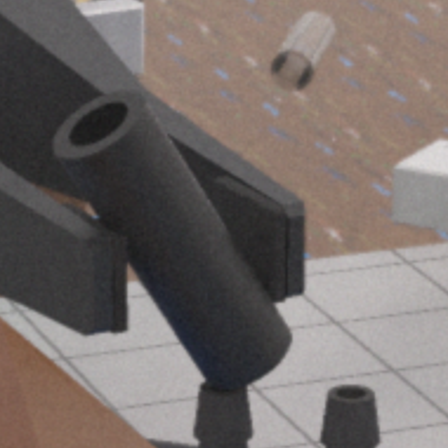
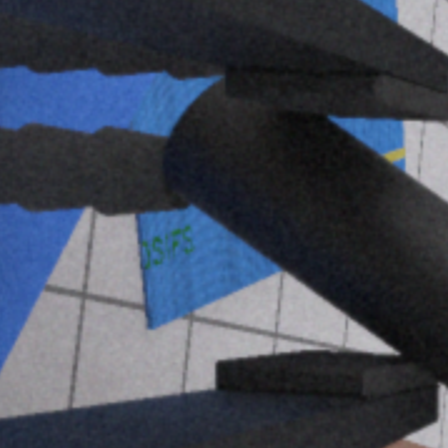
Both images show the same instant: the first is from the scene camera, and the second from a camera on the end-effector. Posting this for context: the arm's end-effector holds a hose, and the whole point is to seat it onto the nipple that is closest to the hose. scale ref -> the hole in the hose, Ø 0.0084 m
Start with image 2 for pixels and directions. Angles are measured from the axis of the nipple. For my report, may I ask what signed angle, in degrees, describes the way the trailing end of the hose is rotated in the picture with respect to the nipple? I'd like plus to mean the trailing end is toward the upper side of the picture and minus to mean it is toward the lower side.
-31°
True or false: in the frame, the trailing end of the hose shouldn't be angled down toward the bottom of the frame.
True
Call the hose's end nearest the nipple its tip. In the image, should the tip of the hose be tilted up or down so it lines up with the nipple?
down
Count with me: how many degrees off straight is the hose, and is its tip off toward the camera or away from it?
4 degrees, away from the camera.
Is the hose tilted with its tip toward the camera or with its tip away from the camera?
It's tilted 4° with its tip away from the camera.
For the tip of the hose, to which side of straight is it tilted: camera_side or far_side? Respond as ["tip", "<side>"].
["tip", "far_side"]
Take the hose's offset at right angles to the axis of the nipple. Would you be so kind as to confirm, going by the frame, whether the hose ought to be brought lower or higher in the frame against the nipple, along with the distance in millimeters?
Lower, 4.0 mm
